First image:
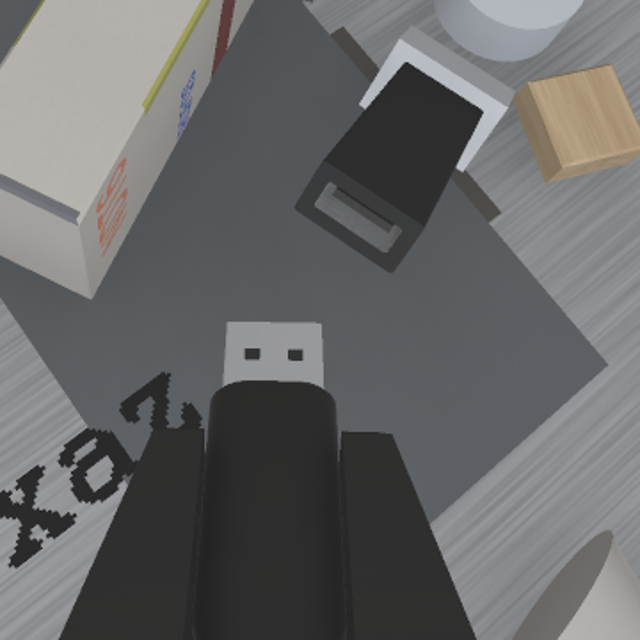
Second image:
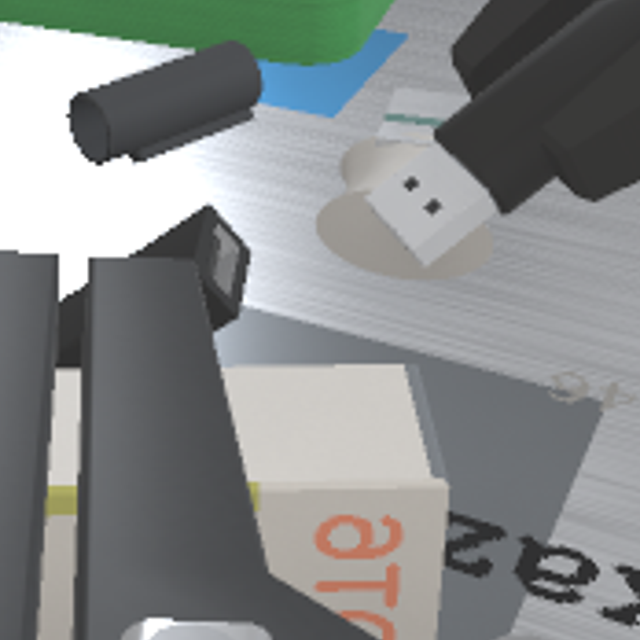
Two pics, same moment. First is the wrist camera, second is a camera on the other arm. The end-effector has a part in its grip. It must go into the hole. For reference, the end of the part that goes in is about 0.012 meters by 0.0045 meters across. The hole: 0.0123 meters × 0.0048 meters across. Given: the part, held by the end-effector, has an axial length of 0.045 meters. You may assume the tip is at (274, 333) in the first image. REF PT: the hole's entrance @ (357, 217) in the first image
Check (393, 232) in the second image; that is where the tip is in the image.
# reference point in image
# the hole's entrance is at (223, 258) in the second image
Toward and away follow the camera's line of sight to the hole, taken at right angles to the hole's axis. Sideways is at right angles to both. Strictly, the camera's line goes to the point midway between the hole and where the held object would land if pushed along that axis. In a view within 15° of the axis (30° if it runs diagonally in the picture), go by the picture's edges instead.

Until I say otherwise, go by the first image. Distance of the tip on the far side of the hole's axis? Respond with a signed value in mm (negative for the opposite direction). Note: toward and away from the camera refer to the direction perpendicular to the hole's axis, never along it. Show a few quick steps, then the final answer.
The first image: tip at (274, 333), hole at (357, 217)
The second image: tip at (393, 232), hole at (223, 258)
Let g be the gap along the axis, d the offset away from the first image's camera, and s the offset to the right in the first image
s ≈ -0.7 mm
In the first image it looks 18.3 mm out along the axis: 0.5 g + 0.87 d = 18.3
In the second image it looks 20.1 mm out along the axis: 0.91 g + 0.15 d + 0.38 s = 20.1
Solving: g = 20.9 mm, d = 9.0 mm
Answer: 9.0
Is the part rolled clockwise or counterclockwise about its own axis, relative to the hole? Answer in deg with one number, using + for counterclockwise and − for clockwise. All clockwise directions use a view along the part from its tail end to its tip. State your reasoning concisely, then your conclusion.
Across its tip, its midline runs from (227, 332) to (321, 334)
Matched to the hole, that would run from (231, 318) to (316, 348)
So it's rolled about 25° counterclockwise
Answer: 25
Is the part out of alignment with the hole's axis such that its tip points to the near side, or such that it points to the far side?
Near side
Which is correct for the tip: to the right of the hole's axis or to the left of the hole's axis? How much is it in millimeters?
Left, 0.7 mm
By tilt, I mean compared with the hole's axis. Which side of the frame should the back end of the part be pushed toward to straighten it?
Left
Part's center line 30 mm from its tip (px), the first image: (270, 545)
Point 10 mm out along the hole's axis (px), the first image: (336, 249)
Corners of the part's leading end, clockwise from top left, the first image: (227, 319), (321, 321), (320, 346), (227, 345)
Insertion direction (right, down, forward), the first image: [0.36, -0.33, 0.87]
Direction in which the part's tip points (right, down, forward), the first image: [0.02, -0.55, 0.83]
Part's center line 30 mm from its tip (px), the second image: (578, 86)
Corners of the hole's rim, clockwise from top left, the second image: (217, 222), (239, 247), (229, 297), (206, 270)
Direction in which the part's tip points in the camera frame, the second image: [-0.78, 0.62, 0.01]
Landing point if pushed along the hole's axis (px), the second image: (265, 309)
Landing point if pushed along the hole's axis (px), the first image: (323, 259)
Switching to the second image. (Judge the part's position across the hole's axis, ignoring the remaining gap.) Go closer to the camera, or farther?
Closer.
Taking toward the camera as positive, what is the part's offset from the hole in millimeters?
-3.0 mm
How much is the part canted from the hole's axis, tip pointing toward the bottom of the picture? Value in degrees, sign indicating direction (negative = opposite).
7
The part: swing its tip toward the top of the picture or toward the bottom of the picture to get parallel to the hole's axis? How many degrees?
Up, 7°
